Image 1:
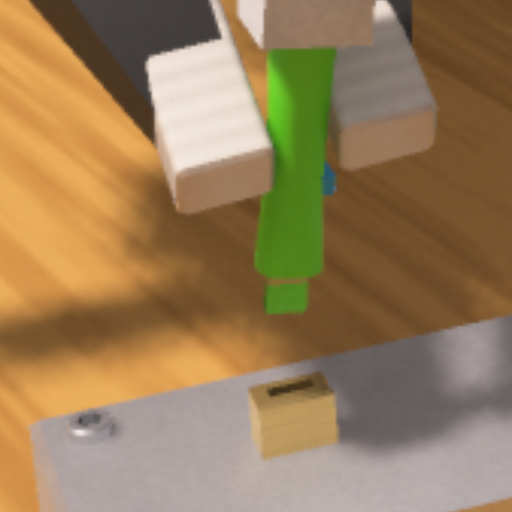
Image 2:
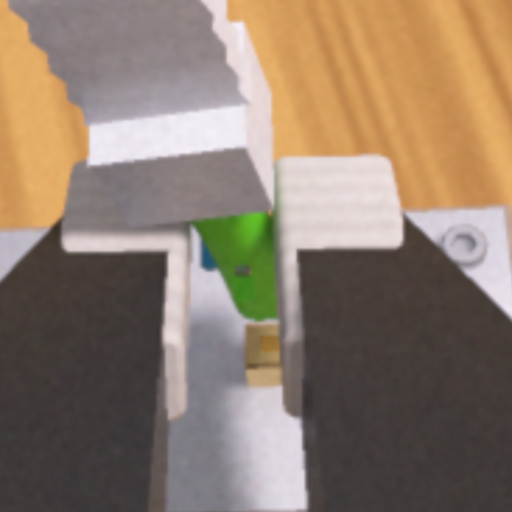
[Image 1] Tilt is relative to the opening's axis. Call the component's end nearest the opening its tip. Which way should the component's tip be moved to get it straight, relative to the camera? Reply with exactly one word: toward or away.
away
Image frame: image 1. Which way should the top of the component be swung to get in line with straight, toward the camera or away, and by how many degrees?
Toward the camera, 1.7°
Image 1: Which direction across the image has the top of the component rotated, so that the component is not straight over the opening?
Right
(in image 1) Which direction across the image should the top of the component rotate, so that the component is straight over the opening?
Left
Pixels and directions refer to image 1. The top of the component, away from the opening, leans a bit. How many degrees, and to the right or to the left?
8.1° to the right
